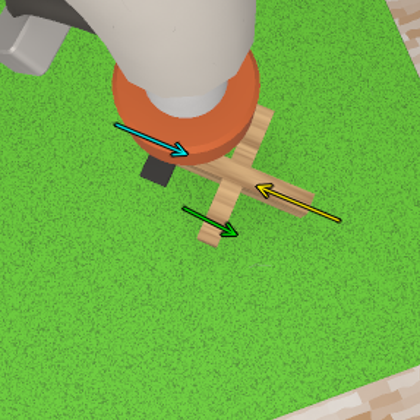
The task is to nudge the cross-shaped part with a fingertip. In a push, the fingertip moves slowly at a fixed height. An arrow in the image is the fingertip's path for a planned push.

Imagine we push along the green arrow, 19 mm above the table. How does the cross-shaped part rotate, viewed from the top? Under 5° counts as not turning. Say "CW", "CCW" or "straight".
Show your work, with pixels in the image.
The push goes from (184, 208) to (235, 234).
In the image, it goes mostly right.
The center of mass is at (235, 176).
The push's line passes below the center of mass.
Pushing right, below the center of mass, turns it counterclockwise.
Answer: CCW
